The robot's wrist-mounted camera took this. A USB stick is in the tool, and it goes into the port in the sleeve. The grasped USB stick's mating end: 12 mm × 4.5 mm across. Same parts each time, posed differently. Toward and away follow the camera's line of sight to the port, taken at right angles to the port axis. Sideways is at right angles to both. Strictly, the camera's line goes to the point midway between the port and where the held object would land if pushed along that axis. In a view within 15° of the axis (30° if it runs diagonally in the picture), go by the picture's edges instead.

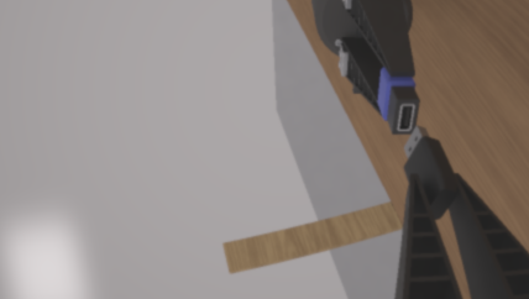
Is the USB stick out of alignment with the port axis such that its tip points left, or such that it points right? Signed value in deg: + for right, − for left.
0.0
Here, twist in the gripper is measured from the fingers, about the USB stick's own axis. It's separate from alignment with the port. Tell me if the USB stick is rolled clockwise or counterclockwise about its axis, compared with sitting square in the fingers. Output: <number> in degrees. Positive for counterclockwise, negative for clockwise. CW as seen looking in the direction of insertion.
-19.8
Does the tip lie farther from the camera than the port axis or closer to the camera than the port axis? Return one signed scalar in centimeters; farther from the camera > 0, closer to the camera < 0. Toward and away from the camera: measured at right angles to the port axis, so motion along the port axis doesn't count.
-0.18
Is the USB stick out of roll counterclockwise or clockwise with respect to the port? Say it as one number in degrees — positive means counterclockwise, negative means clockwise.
-19.8

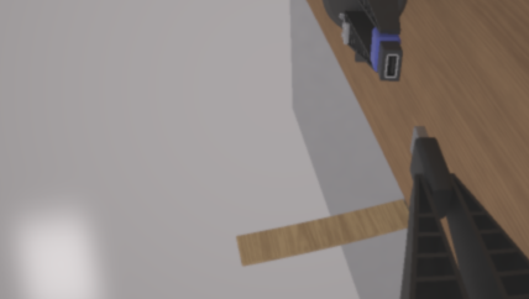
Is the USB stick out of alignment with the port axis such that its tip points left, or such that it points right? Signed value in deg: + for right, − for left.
0.0
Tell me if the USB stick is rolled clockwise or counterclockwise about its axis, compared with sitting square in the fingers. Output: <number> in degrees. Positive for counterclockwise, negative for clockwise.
0.0
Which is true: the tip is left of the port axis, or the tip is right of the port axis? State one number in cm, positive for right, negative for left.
0.00
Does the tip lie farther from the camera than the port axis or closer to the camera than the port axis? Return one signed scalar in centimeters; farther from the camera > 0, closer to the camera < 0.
0.00
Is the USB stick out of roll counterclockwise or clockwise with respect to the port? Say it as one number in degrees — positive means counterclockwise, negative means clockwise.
0.0

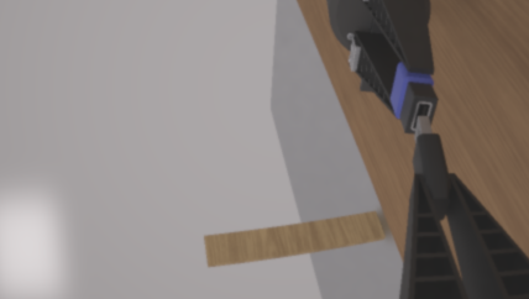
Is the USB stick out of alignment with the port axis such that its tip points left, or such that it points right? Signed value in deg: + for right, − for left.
6.3
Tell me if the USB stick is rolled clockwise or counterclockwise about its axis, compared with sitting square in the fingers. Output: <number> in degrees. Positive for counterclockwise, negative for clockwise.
3.3
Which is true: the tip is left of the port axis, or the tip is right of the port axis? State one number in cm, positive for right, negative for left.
-0.15
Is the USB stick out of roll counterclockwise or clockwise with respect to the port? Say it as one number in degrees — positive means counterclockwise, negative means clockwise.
8.5

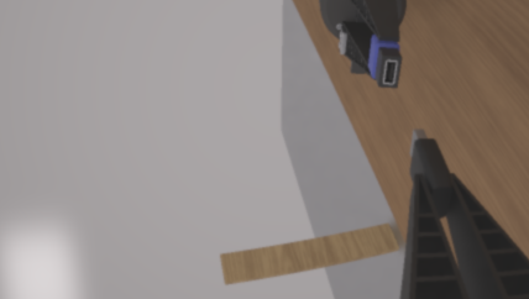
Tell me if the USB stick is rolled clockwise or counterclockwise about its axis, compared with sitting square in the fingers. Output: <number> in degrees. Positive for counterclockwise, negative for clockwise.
0.0
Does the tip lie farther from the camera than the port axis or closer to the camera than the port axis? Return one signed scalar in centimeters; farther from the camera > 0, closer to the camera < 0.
0.24
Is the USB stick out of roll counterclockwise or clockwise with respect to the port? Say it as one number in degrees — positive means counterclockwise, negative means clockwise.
2.5

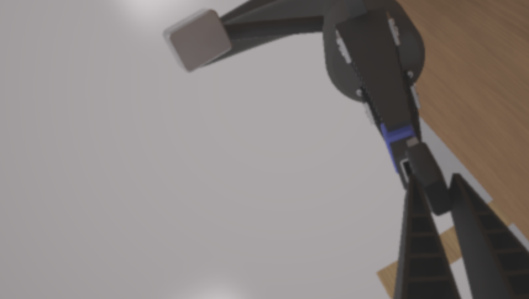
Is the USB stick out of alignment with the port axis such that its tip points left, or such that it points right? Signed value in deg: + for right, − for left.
-2.8
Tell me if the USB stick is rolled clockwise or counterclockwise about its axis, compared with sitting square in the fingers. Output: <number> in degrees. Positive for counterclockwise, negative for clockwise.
26.6
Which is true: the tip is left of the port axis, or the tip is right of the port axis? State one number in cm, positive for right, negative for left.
0.48
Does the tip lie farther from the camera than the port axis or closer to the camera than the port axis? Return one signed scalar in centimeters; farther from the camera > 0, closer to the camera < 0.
-1.02
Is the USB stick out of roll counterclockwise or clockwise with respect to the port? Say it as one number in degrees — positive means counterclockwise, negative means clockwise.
3.4

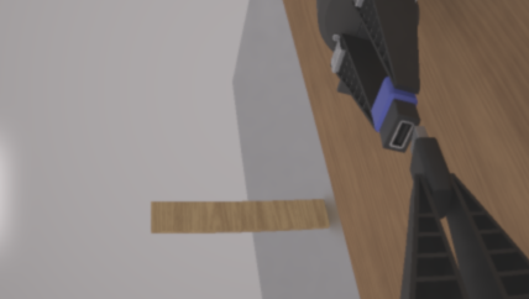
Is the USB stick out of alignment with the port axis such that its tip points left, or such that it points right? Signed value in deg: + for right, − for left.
-0.9
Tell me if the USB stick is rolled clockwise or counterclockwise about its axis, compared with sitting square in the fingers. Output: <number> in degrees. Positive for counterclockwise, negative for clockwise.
0.0
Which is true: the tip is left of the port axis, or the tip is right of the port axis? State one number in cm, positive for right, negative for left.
0.59
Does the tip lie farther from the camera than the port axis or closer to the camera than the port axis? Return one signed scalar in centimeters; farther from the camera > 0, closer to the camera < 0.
-0.12
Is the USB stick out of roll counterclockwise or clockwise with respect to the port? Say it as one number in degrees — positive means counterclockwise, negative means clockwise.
14.6

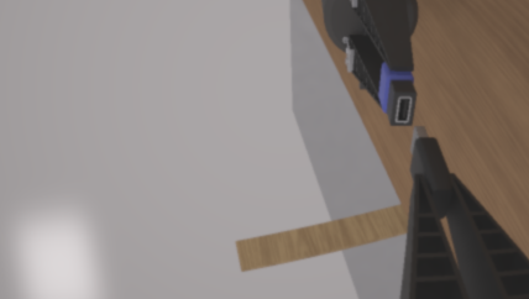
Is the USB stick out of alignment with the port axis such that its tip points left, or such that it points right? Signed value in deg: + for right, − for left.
0.1
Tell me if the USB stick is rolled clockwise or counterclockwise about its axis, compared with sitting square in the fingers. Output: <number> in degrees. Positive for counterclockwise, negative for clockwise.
0.0
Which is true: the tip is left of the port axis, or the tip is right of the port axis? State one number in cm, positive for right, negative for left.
0.17
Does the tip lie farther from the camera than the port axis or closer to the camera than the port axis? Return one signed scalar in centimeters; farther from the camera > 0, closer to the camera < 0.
-0.35
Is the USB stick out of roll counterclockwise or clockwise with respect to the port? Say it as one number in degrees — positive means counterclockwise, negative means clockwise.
0.0

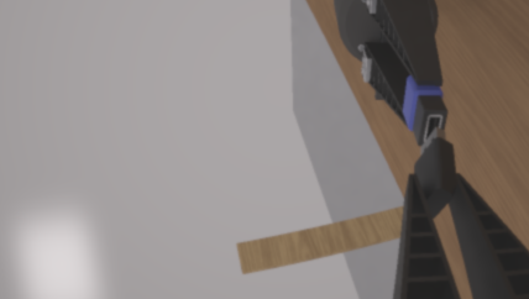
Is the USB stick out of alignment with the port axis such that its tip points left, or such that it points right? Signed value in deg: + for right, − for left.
9.9
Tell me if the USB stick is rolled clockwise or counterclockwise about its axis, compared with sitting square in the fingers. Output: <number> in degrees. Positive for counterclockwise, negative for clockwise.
-24.3
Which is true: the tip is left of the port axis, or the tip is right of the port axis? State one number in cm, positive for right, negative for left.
-0.16
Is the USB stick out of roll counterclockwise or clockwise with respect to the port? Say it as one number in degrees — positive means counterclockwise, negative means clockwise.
-24.2
